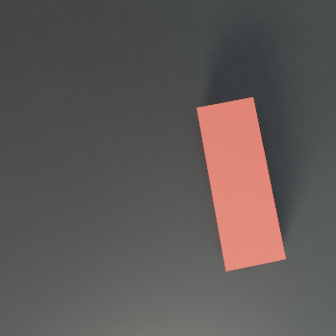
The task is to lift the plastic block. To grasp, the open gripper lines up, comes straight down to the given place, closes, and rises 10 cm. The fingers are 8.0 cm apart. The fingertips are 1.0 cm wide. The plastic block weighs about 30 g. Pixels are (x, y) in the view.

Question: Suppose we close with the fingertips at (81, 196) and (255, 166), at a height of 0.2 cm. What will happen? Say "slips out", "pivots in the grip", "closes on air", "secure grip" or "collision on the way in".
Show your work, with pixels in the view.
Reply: Way in: a finger hits the plastic block at (264, 153).
Answer: collision on the way in
